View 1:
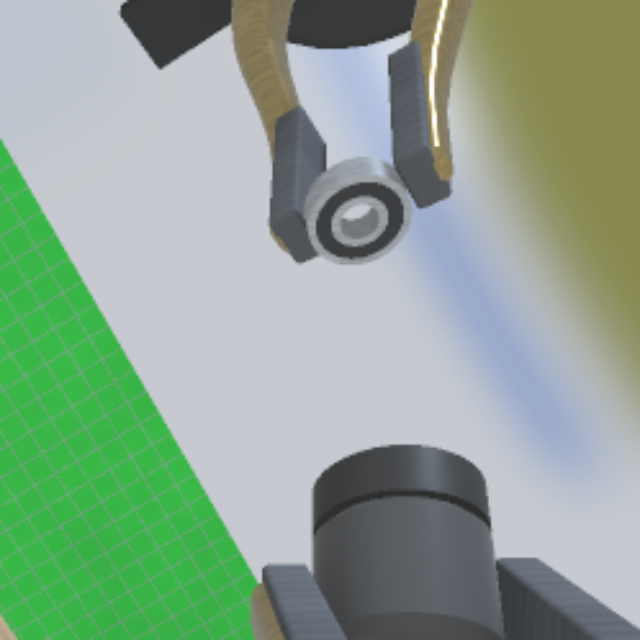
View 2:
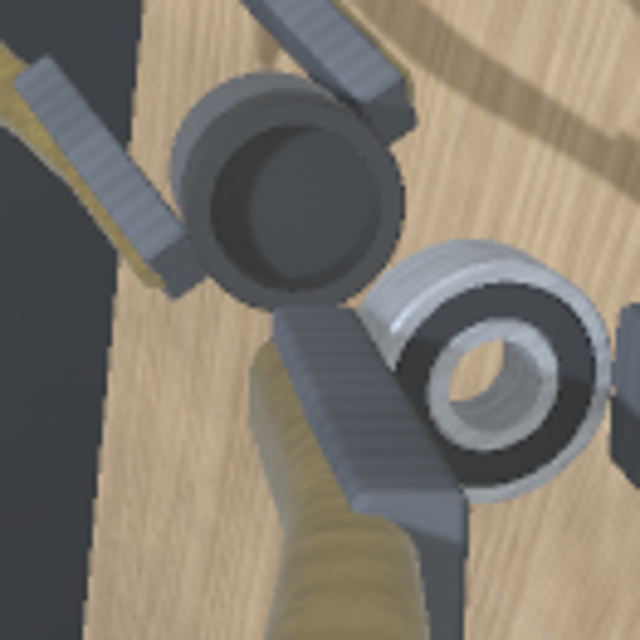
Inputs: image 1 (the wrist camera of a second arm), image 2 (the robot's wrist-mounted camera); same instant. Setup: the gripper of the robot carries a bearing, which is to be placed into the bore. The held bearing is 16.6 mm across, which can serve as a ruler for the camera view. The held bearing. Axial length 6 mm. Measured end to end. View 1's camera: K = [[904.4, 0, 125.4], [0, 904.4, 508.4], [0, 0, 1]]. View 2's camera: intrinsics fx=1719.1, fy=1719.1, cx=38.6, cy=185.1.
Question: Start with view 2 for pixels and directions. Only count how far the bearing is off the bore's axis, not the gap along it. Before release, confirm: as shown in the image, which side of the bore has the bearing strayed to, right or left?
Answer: Right
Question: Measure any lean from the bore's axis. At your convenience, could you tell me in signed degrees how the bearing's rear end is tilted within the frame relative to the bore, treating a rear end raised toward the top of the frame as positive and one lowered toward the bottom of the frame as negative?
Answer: -3°
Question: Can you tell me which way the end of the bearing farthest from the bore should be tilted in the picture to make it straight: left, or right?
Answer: Left
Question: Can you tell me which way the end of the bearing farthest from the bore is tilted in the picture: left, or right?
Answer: Right
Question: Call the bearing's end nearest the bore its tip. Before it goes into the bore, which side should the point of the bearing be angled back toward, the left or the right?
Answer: It should be angled back toward the right.
